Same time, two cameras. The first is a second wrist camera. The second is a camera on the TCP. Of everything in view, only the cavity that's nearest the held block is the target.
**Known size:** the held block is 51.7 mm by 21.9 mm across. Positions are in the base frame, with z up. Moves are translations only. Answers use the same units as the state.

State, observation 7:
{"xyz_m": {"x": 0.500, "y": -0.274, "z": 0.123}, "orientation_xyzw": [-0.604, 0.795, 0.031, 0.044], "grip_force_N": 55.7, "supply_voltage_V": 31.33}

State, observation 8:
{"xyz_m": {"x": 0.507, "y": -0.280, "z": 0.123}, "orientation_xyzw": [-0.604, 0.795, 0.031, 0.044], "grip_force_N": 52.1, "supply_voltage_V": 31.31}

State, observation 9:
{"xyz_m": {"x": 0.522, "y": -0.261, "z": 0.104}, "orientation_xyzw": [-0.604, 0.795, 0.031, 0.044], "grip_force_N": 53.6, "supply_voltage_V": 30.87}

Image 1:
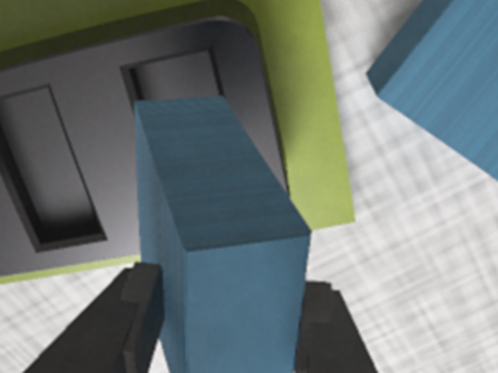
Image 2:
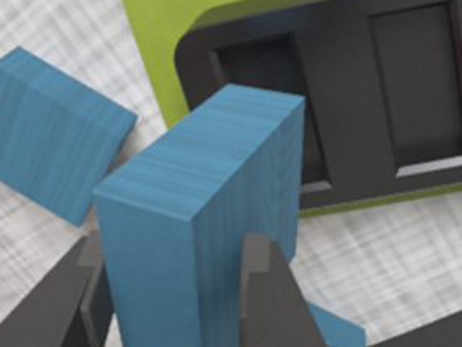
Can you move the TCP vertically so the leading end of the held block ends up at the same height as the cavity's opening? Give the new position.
{"x": 0.522, "y": -0.261, "z": 0.074}
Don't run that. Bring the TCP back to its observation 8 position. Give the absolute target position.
{"x": 0.507, "y": -0.280, "z": 0.123}
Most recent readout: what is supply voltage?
30.87 V
